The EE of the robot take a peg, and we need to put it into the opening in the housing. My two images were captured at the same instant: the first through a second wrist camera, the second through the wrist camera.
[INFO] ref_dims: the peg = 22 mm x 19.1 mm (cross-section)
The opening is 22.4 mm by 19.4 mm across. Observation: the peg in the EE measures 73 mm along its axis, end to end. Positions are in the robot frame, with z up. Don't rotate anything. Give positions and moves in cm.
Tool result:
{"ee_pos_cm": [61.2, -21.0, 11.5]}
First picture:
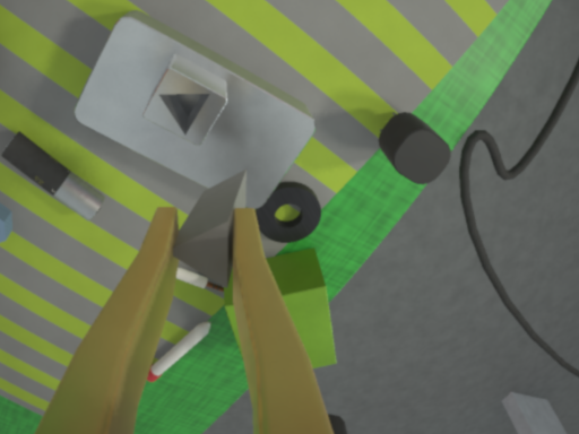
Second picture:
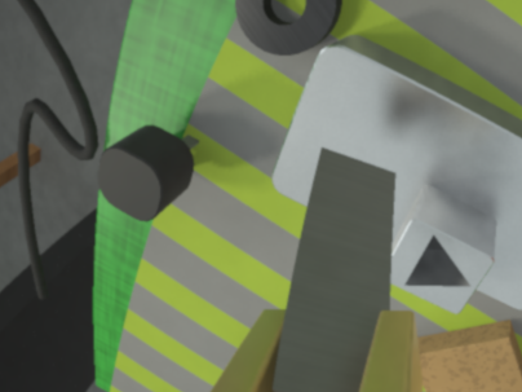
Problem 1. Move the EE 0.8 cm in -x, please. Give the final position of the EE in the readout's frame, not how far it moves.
[60.4, -21.0, 11.5]
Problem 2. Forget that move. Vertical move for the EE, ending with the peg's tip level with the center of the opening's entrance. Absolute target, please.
[61.2, -21.0, 10.5]
